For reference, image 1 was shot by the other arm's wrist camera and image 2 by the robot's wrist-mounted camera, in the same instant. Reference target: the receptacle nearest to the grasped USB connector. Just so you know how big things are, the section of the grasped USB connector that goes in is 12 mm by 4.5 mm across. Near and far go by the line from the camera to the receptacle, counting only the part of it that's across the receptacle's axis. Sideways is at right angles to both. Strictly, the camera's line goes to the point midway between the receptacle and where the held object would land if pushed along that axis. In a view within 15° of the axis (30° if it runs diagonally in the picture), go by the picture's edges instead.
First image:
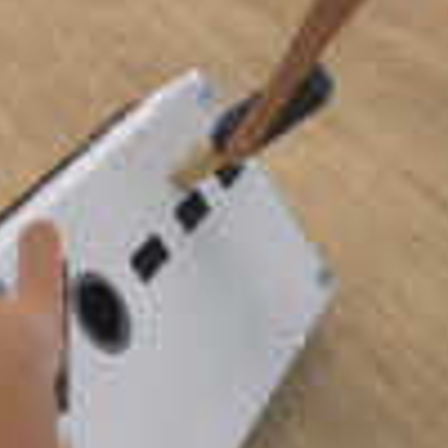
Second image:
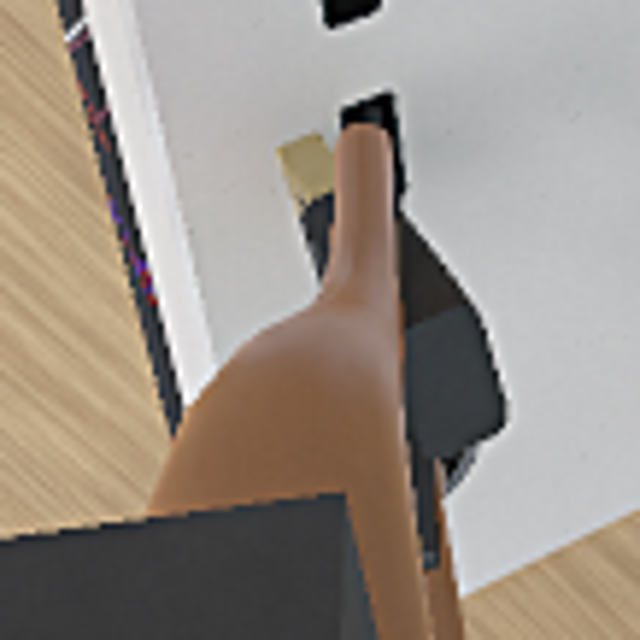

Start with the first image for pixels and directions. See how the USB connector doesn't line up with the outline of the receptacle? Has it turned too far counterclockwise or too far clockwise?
counterclockwise

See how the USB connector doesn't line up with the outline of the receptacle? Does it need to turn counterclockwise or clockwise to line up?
clockwise

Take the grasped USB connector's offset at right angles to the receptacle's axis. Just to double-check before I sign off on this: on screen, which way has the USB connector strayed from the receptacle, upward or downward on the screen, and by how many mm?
Upward, 7.3 mm

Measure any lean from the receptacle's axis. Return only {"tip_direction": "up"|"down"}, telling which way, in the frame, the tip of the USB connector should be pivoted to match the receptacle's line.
{"tip_direction": "up"}

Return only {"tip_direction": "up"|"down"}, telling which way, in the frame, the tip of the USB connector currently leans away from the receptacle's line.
{"tip_direction": "down"}

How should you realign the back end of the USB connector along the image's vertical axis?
Tilt it down

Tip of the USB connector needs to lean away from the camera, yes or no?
Yes

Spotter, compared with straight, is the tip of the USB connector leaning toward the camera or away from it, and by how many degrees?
Toward the camera, 8°

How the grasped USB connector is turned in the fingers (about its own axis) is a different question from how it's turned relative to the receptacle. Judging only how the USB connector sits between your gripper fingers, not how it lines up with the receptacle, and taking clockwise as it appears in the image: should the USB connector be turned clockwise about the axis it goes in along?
Yes

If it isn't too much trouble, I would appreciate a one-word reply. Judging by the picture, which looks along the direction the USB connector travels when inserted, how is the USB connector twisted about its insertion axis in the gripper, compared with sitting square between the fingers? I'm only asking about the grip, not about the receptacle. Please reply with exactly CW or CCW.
CCW

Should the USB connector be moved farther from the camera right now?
Yes
